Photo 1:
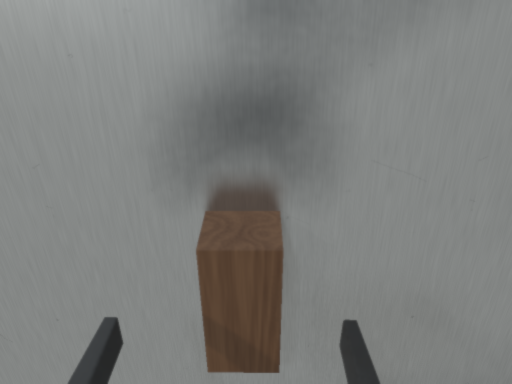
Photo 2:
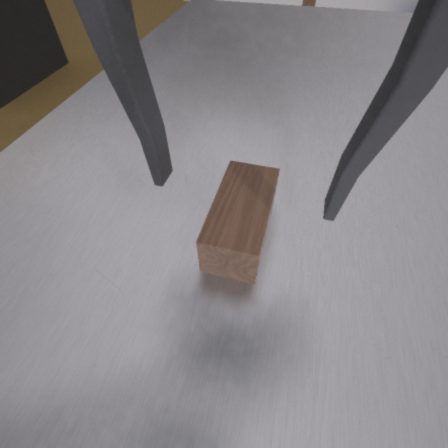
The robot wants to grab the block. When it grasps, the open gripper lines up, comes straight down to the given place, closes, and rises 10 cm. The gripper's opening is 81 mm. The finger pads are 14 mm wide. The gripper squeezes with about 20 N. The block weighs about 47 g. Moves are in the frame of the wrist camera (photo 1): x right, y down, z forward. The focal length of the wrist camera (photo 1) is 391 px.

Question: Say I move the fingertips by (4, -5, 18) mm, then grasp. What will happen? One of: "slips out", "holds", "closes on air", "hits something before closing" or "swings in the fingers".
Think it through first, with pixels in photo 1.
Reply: Open fingertips: (144, 303) and (340, 306)
Their height above the table: 36 mm
Way in: clear.
Between the pads: nothing. They close 6 mm short of it.
Answer: closes on air

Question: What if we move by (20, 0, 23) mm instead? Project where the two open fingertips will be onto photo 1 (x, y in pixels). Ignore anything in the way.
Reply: (185, 312) and (376, 314)

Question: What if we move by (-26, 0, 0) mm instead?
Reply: (49, 331) and (269, 333)

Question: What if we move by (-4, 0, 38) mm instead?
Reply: (139, 302) and (313, 304)

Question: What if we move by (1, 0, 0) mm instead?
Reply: (123, 331) and (343, 333)

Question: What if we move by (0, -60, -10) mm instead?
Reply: (110, 167) and (347, 169)

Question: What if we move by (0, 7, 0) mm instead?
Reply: (120, 348) and (341, 351)

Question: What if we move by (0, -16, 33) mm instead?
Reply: (146, 270) and (325, 272)
